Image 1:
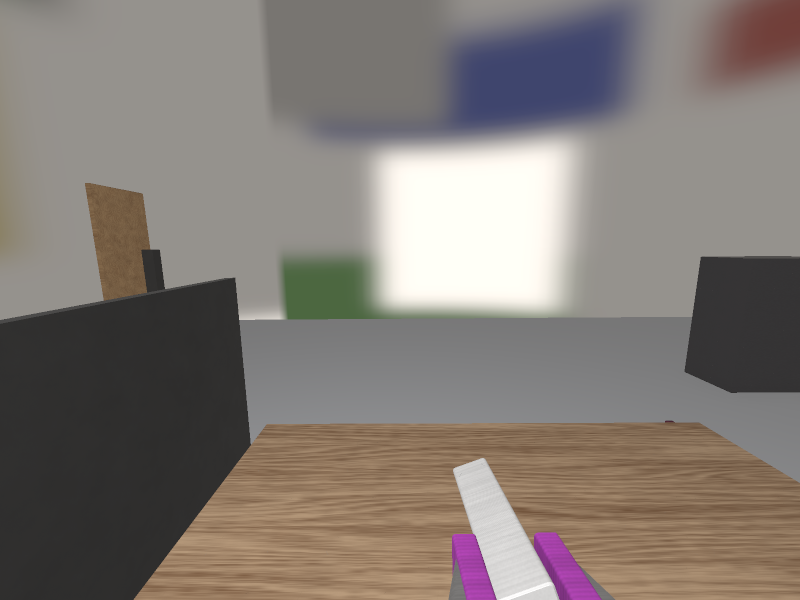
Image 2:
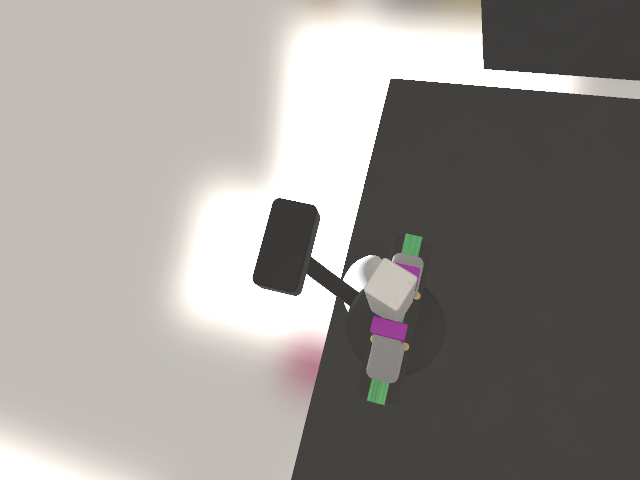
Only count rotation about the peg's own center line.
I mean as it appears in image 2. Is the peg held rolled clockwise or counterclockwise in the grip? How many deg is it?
Clockwise, 18.8°
